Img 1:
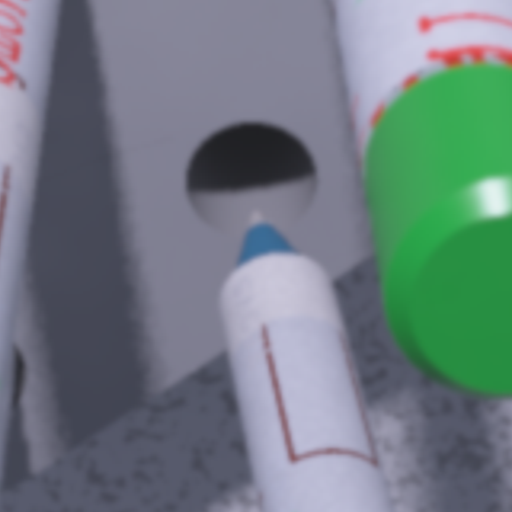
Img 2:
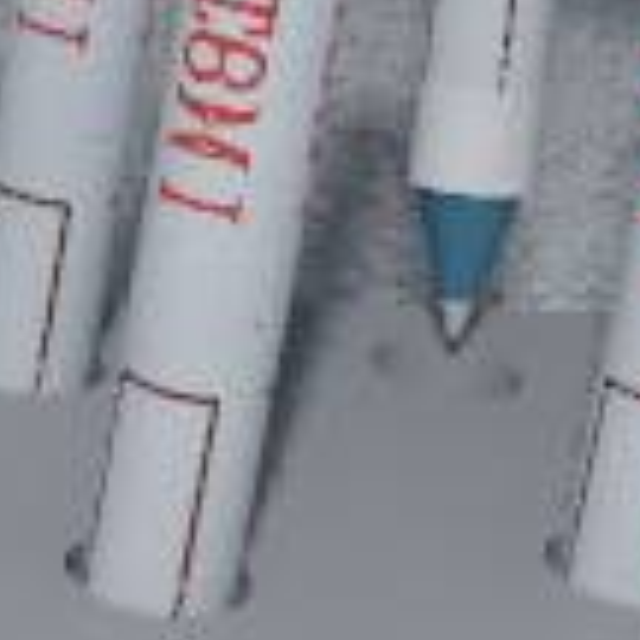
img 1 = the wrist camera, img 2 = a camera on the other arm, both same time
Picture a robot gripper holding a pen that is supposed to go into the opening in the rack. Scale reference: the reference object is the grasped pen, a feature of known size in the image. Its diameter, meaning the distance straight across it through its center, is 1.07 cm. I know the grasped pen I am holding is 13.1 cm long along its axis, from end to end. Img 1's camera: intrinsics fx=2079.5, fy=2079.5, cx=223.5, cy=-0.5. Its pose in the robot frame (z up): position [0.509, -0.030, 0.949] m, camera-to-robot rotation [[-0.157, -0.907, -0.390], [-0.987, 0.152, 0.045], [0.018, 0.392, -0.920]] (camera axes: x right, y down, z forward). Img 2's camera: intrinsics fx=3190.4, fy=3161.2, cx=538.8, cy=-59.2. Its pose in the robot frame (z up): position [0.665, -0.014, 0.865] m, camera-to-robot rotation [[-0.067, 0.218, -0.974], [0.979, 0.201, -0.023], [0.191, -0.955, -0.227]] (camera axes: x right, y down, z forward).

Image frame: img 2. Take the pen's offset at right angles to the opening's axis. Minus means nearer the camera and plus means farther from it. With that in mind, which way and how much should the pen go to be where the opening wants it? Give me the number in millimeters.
-3 mm
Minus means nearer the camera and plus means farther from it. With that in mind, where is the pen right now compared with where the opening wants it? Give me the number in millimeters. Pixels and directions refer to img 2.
+3 mm
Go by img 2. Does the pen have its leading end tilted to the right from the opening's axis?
Yes
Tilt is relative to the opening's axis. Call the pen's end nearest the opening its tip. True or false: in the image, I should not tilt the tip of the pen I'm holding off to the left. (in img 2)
False
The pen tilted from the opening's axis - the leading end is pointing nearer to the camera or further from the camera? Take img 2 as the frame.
Nearer
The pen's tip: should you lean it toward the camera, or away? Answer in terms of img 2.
away
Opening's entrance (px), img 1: [251, 180]
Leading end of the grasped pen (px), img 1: [256, 215]
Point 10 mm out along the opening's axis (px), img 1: [254, 231]
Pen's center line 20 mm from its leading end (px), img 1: [288, 348]
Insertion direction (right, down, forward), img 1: [-0.02, -0.39, 0.92]
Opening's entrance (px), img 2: [445, 369]
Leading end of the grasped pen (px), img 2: [453, 336]
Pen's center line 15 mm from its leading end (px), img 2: [472, 163]
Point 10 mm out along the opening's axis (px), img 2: [468, 259]
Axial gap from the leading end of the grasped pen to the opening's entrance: 0.2 cm
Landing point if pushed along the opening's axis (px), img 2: [449, 357]
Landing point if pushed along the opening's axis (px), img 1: [255, 205]
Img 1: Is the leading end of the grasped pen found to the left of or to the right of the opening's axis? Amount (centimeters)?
0.0 cm
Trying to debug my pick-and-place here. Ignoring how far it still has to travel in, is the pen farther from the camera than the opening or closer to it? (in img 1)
Farther
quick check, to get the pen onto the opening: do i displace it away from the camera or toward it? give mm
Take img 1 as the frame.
toward the camera, 3 mm
